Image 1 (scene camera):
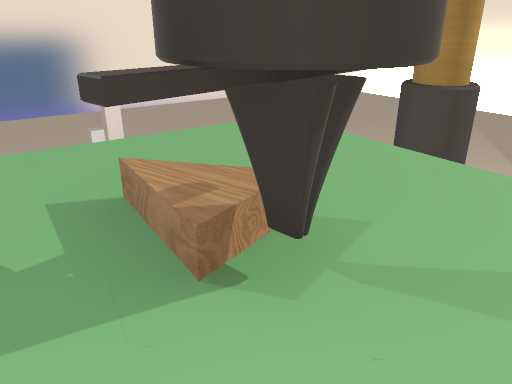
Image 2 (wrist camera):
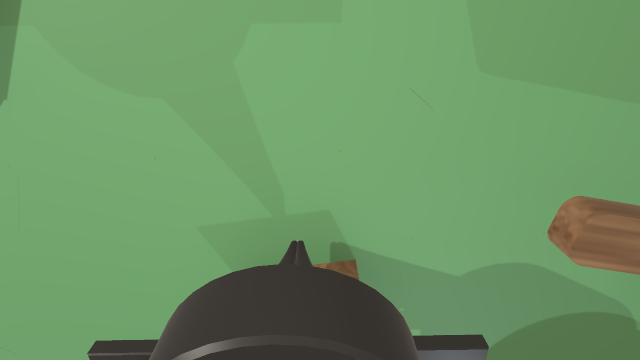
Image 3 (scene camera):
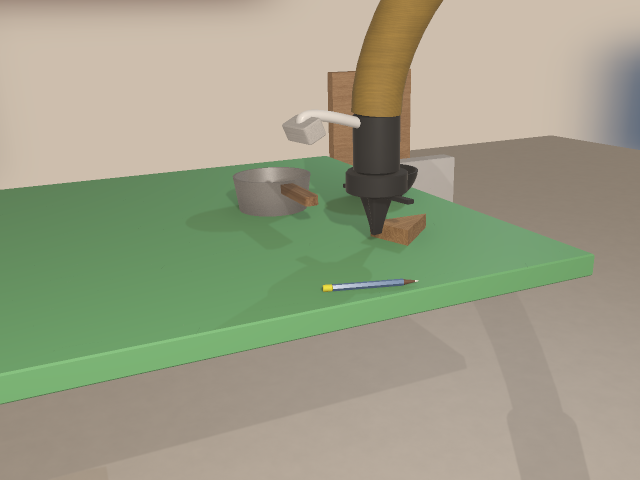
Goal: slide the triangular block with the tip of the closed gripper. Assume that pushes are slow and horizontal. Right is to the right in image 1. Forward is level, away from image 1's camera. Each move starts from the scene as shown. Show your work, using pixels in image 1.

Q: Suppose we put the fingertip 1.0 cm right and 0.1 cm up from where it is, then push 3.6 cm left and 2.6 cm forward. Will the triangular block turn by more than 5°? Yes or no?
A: Center of mass: (202, 202)
Path: (316, 230) to (222, 202)
The line of the push goes through the center of mass.
That leaves almost no lever to turn it.
Answer: No

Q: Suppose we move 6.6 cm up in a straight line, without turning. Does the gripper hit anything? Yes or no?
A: Path of the gripper's tip: (287, 231) to (293, 40)
Height above the table: 1.3 cm to 7.9 cm
Nothing is in the way.
Answer: No

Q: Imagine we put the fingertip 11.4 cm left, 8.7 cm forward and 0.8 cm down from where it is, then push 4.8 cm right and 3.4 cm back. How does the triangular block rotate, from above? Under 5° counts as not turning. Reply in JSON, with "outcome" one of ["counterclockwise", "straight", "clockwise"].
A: Center of mass: (202, 202)
Path: (78, 174) to (147, 196)
The line of the push goes through the center of mass.
That leaves almost no lever to turn it.
Answer: {"outcome": "straight"}
